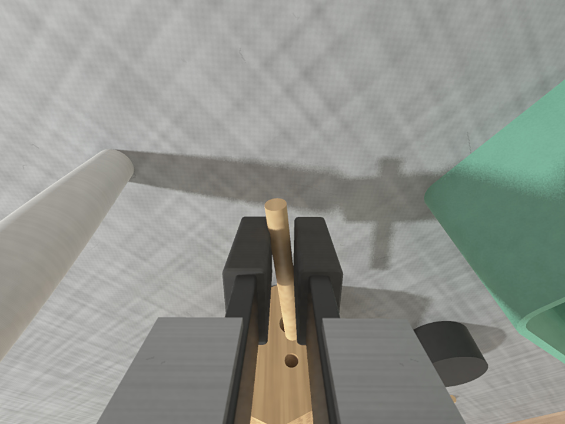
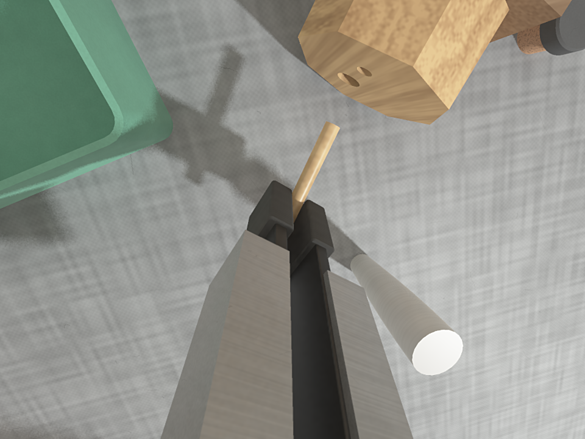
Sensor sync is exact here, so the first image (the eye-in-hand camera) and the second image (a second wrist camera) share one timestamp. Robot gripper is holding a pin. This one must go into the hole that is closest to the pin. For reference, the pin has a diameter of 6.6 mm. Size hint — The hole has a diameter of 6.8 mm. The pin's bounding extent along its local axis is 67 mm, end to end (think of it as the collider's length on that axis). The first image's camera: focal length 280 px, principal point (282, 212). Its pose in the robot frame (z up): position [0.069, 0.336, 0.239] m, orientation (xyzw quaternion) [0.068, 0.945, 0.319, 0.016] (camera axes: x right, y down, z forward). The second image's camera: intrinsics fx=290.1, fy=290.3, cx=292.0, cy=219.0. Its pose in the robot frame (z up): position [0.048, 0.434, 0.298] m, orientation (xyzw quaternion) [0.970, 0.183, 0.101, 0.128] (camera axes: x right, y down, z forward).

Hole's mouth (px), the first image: (291, 360)
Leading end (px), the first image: (292, 333)
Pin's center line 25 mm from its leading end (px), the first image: (287, 296)
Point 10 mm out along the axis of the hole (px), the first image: (290, 350)
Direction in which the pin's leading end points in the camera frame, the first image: [0.10, 0.81, 0.58]
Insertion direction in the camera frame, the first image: [0.04, 0.79, 0.61]
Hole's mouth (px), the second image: (364, 71)
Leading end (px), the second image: (332, 124)
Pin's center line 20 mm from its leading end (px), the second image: (311, 168)
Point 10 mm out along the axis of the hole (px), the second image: (351, 95)
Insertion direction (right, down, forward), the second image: [0.47, -0.87, -0.19]
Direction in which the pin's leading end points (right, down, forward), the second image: [0.42, -0.88, -0.23]
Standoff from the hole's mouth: 23.7 mm
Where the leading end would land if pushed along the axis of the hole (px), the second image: (361, 70)
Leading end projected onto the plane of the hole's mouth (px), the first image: (293, 359)
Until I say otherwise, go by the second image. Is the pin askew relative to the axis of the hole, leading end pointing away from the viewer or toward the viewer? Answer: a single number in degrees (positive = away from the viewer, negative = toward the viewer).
-2.6
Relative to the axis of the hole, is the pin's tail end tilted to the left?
No
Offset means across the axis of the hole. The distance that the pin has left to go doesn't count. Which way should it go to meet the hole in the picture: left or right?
Right
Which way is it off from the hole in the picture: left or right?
Left
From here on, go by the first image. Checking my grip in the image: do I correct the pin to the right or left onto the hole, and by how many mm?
Left, 1.2 mm
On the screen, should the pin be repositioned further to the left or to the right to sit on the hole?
It should be repositioned further to the left.
